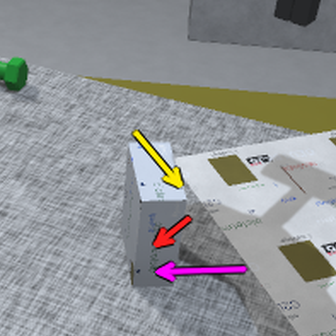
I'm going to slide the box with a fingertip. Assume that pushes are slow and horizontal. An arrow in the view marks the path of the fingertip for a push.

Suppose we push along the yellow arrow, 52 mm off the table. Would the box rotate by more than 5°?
Yes
